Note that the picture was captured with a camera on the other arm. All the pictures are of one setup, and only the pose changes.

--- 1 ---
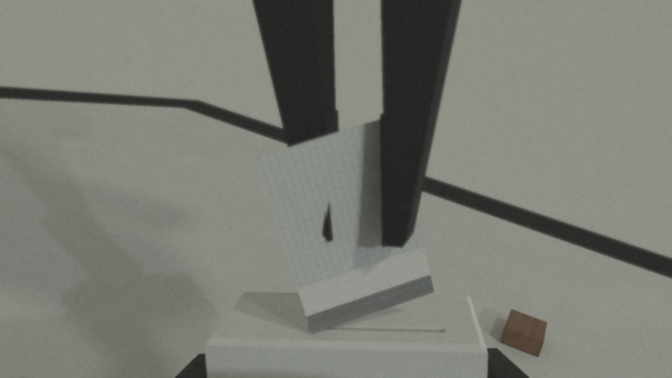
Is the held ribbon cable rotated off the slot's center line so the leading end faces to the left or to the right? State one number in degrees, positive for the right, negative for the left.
12
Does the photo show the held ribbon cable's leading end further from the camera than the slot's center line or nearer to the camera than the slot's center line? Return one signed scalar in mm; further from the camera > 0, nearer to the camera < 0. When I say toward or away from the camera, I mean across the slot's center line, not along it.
-0.1
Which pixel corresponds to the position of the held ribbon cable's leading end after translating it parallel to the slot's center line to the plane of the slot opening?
(373, 328)
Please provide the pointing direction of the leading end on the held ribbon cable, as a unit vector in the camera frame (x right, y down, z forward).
[0.24, 0.89, 0.38]

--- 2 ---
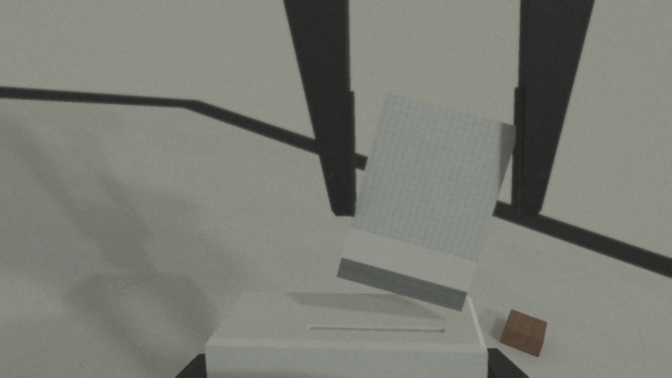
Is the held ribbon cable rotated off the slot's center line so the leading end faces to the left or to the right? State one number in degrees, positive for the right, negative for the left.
-16
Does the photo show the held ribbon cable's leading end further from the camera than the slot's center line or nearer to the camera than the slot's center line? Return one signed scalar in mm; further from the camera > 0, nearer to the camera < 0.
1.8
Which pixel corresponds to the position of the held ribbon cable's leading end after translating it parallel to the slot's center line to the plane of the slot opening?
(398, 324)
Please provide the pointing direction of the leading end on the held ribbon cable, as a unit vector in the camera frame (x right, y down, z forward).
[-0.24, 0.95, 0.21]

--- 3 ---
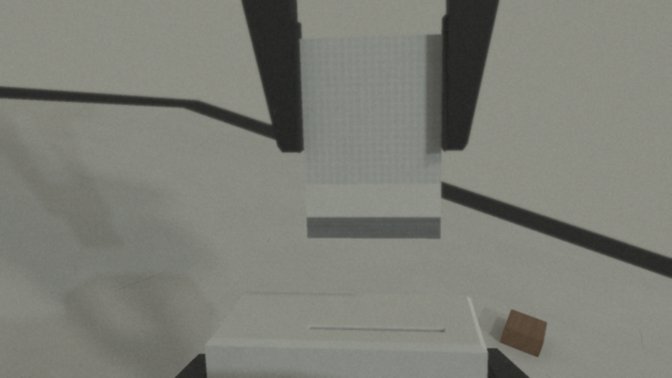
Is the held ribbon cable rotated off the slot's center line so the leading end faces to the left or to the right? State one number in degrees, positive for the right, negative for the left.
0
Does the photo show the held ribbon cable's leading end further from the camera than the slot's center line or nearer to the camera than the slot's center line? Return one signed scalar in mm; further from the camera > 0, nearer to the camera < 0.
0.1
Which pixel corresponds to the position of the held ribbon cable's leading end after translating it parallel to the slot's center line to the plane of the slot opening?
(374, 327)
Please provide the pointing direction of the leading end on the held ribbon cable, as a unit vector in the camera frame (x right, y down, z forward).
[0.03, 0.98, 0.20]

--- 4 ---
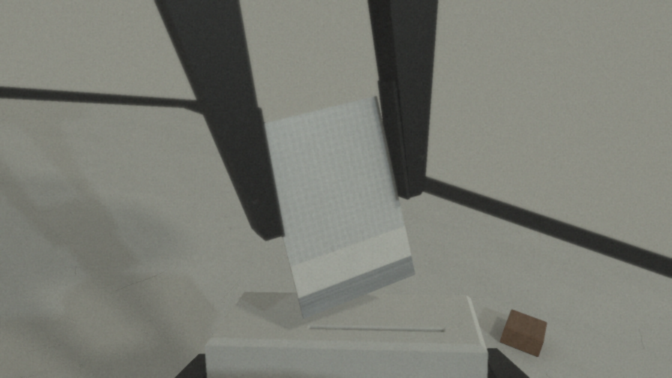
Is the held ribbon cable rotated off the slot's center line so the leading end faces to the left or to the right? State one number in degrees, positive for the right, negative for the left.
11
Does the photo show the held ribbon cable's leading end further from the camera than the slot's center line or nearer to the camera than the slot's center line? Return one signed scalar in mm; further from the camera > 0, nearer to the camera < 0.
1.4
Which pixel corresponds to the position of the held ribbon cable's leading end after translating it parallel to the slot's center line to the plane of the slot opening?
(362, 325)
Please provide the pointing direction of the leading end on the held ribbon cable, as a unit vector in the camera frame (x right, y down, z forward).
[0.22, 0.96, 0.17]

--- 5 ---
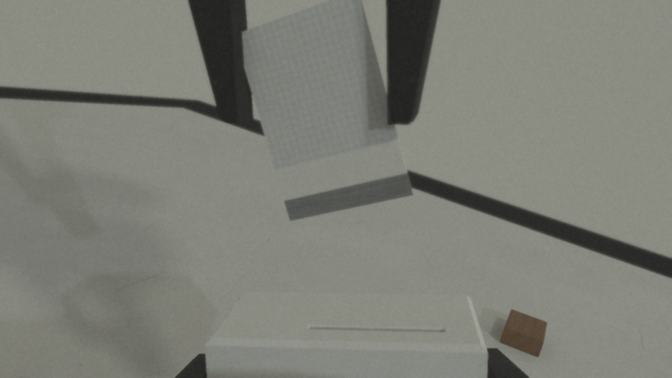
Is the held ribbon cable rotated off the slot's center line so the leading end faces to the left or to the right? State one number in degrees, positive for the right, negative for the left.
14
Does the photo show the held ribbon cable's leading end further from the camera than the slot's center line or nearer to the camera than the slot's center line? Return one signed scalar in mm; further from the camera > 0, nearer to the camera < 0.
0.7
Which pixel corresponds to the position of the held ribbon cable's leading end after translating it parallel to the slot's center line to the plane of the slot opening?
(351, 326)
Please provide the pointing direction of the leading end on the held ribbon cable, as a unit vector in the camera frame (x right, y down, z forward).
[0.27, 0.95, 0.14]

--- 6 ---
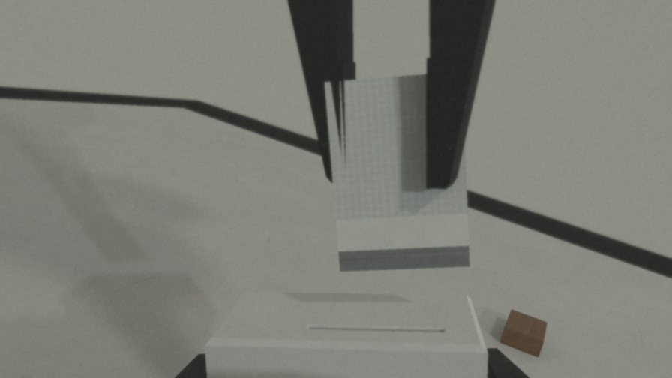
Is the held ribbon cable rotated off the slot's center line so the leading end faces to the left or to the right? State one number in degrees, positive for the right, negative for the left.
3
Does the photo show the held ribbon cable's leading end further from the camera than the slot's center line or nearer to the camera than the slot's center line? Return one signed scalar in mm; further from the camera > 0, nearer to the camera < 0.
2.7
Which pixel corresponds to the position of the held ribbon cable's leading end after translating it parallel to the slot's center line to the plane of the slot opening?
(404, 322)
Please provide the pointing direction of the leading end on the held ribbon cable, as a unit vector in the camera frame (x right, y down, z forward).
[0.08, 0.98, 0.17]

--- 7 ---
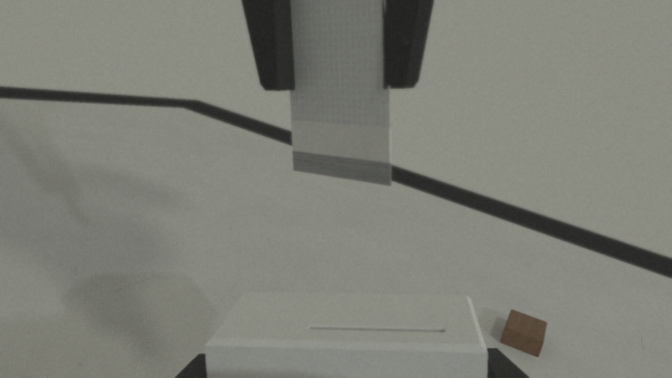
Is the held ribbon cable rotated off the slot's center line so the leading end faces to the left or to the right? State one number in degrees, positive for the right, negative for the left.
0
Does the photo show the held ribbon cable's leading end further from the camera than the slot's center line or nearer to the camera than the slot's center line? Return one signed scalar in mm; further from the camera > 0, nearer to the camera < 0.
4.5
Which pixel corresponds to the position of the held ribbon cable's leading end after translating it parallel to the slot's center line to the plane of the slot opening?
(342, 318)
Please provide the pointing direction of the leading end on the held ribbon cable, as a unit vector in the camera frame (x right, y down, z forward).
[0.03, 0.97, 0.23]

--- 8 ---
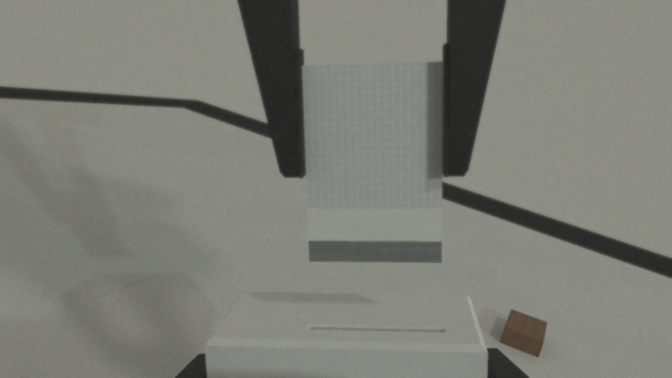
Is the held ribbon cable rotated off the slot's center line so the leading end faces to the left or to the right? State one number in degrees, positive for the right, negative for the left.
0
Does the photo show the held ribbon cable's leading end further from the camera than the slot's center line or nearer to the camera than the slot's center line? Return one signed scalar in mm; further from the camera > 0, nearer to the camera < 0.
0.0
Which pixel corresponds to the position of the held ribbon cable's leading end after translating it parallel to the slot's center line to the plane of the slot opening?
(375, 328)
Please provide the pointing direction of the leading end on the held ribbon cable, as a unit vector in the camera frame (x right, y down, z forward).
[0.03, 0.98, 0.19]
